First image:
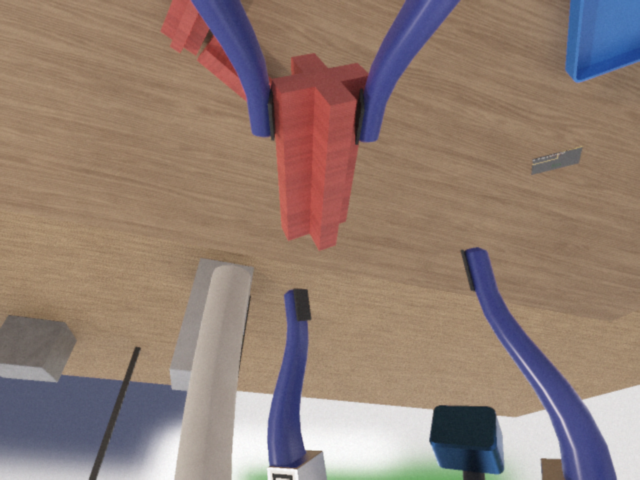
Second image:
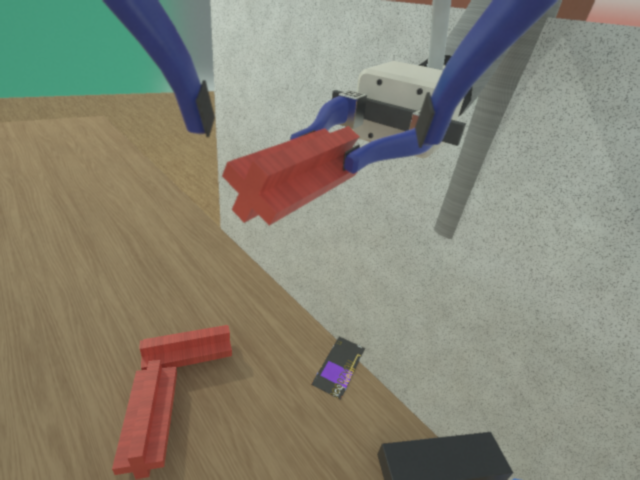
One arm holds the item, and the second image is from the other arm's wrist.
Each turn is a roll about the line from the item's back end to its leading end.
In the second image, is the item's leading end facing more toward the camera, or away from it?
Toward

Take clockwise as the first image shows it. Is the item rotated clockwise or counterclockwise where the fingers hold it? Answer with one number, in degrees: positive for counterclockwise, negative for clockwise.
26

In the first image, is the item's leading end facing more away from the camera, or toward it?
Away

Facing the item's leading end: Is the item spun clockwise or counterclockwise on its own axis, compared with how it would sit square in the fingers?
Clockwise
